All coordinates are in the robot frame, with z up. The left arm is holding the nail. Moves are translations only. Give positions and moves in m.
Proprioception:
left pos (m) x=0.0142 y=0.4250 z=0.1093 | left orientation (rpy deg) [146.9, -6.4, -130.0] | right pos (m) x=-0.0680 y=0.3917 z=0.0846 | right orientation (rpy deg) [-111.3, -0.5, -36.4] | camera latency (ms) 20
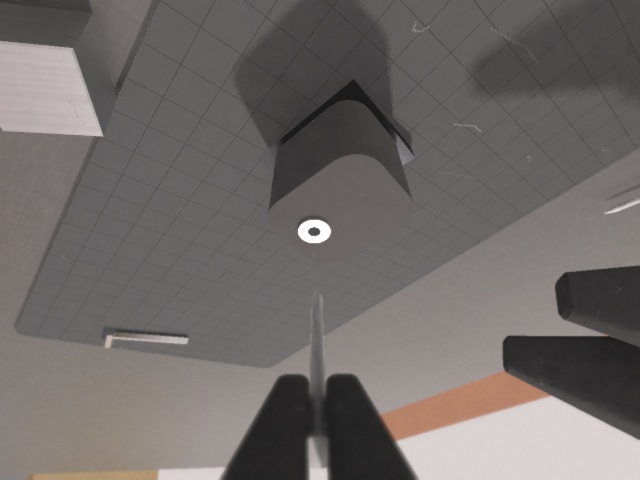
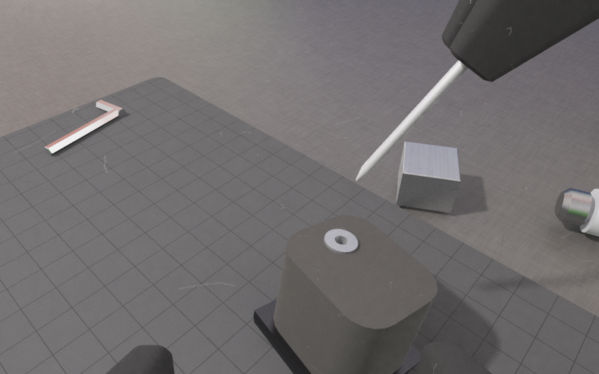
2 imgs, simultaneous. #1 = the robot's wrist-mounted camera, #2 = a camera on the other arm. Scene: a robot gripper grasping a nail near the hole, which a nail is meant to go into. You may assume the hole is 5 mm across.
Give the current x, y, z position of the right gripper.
x=-0.0680 y=0.3917 z=0.0846
